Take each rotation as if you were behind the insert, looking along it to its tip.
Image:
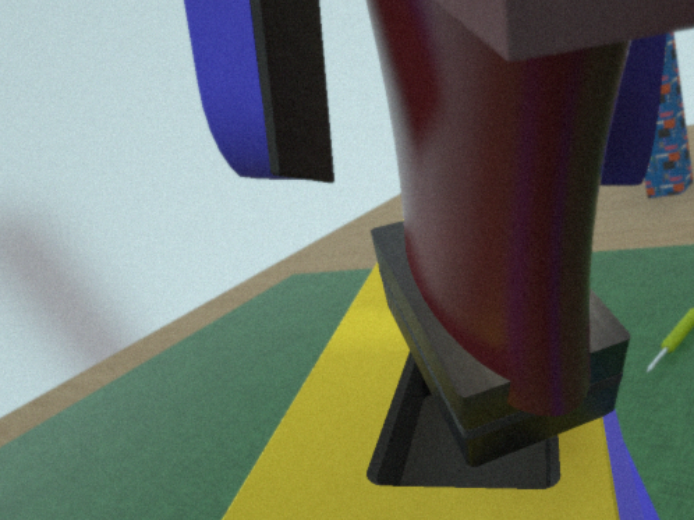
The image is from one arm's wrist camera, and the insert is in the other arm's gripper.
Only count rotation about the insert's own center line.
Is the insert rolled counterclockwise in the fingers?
Yes
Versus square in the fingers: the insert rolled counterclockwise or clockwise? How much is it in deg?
Counterclockwise, 27.0 deg
